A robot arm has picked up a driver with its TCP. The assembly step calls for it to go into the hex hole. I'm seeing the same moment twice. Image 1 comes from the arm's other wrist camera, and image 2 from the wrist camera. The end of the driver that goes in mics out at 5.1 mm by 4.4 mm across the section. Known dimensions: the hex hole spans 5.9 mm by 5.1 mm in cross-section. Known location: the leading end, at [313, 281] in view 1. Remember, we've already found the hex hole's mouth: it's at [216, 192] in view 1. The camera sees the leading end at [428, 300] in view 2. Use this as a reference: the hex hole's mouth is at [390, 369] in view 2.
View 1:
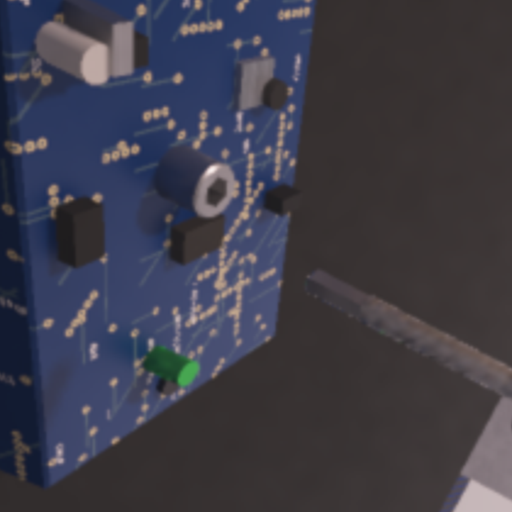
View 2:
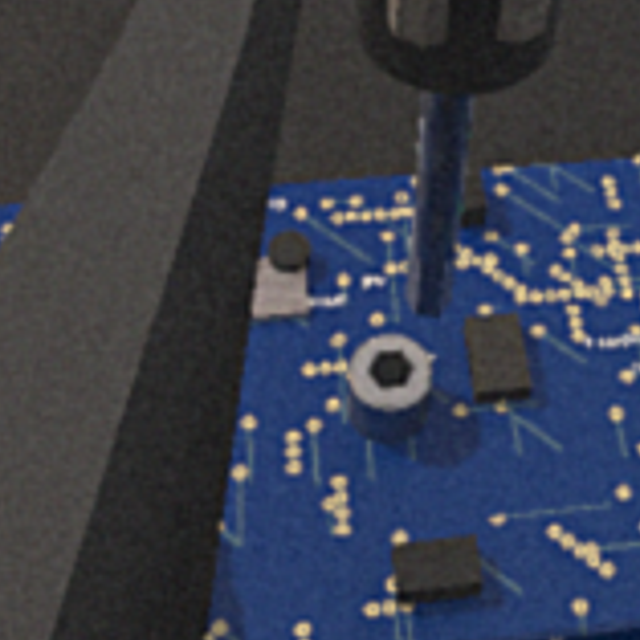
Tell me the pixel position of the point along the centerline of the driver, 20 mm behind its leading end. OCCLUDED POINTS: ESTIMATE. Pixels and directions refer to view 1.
[419, 336]

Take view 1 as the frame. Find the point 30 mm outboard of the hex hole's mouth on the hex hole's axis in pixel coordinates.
[380, 272]

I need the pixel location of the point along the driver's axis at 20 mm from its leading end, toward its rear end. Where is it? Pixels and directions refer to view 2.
[440, 182]

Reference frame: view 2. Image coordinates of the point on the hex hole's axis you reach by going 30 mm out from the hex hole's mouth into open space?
[402, 198]

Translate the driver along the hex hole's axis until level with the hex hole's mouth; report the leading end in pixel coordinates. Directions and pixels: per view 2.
[418, 427]

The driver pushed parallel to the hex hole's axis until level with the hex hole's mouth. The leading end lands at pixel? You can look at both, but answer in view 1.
[183, 218]

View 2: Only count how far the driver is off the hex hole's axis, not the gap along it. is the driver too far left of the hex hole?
no

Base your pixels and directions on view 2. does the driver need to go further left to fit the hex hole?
yes

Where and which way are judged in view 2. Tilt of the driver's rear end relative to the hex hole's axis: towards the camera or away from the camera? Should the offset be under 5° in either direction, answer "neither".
neither

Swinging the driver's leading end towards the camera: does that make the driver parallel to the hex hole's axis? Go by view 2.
Yes

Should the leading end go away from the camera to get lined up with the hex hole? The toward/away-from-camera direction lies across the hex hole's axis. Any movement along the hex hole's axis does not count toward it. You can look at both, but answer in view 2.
Yes

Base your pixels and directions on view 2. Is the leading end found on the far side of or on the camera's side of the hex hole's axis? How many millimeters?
7.5 mm to the camera's side

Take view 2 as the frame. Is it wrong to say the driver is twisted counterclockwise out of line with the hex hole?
Yes

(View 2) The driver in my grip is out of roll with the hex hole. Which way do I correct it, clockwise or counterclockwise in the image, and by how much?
Counterclockwise, by 10°.

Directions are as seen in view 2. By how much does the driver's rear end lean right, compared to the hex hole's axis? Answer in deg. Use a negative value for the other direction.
1

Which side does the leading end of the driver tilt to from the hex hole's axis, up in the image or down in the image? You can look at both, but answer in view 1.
Up

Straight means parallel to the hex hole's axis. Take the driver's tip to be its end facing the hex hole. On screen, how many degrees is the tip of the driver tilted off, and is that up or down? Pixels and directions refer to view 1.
2°, up
